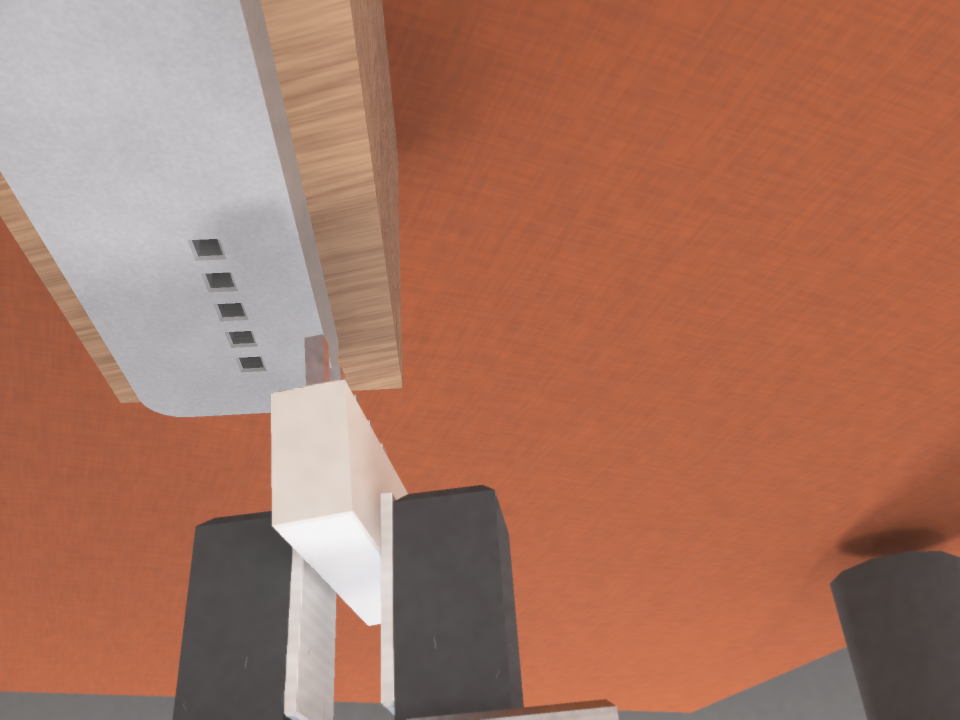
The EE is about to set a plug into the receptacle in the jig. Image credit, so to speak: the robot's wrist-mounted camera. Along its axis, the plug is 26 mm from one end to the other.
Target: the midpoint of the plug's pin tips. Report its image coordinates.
[349, 400]
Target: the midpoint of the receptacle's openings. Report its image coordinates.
[231, 312]
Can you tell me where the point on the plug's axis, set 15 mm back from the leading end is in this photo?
[355, 496]
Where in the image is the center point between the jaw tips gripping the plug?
[357, 518]
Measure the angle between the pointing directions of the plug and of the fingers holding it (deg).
4
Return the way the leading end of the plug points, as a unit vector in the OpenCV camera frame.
[-0.13, -0.84, 0.53]
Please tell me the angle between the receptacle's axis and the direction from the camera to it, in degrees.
54
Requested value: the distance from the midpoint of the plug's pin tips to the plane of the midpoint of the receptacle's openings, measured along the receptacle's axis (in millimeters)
26
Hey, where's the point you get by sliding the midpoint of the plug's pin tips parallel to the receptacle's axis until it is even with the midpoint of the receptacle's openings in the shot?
[352, 262]
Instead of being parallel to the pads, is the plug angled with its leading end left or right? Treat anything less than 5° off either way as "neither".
neither
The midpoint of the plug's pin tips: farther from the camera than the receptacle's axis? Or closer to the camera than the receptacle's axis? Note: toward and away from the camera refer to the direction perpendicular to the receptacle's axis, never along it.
Closer
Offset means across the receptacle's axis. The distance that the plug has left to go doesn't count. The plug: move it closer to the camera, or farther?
Farther
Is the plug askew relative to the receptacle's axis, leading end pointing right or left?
Left
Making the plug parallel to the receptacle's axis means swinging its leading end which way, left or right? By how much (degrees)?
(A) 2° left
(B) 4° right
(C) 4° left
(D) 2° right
B
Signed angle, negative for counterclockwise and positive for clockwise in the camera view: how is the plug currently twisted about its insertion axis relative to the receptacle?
-9°
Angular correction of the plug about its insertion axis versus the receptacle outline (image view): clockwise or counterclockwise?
clockwise
